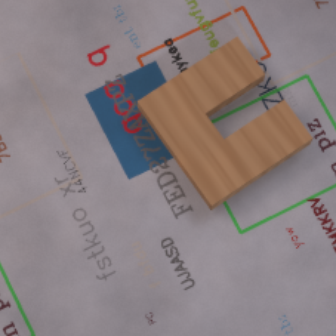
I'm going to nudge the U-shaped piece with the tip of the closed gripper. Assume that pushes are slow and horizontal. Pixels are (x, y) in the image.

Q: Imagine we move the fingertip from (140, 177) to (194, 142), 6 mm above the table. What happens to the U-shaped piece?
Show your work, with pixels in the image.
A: In the image, it goes mostly right.
The center of mass is at (220, 125).
The push's line passes through the center of mass.
Pushing right, through the center of mass, slides it with almost no turn.
Answer: It slides along with almost no turn.
